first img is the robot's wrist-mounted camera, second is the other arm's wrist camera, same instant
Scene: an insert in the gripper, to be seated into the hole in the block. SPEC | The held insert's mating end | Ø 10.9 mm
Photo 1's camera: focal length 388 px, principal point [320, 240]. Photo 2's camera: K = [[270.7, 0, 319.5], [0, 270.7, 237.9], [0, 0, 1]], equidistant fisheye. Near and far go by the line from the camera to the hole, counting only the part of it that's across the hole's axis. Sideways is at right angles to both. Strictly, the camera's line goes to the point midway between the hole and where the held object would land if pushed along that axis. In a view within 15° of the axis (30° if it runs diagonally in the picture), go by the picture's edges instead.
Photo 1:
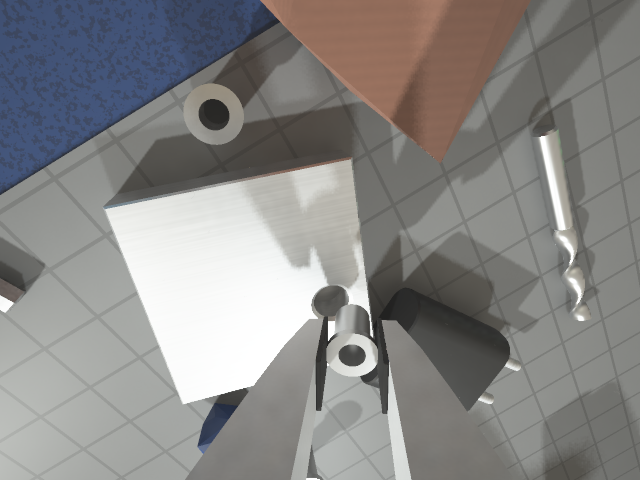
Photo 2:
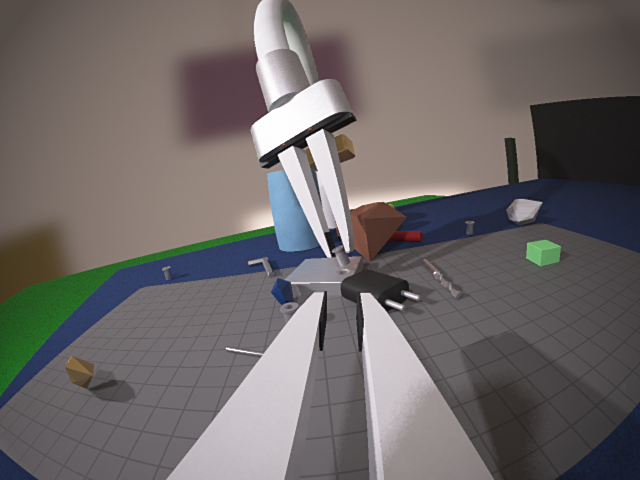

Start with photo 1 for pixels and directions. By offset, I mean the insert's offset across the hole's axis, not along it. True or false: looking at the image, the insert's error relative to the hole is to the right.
True

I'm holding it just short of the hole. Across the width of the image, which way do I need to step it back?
To the left.

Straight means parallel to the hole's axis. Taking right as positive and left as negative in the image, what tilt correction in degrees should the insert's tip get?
-15°

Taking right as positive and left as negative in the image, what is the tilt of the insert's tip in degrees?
15°

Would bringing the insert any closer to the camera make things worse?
No
